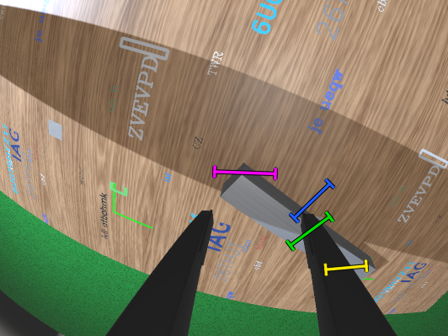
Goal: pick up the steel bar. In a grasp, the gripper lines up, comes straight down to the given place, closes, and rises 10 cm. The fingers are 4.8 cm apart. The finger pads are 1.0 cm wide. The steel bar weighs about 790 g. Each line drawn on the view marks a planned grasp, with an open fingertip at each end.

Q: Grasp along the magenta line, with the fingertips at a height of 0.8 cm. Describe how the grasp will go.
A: It slips out as the fingers close.
